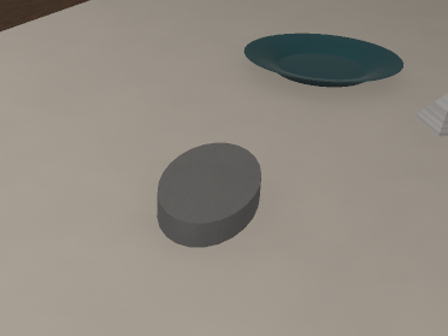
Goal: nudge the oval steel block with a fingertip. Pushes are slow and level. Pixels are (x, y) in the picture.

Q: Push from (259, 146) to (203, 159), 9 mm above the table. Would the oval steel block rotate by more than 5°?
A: Yes.

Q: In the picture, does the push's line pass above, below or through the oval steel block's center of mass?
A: Above it

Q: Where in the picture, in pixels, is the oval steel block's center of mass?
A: (210, 189)

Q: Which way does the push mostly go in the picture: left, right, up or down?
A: left
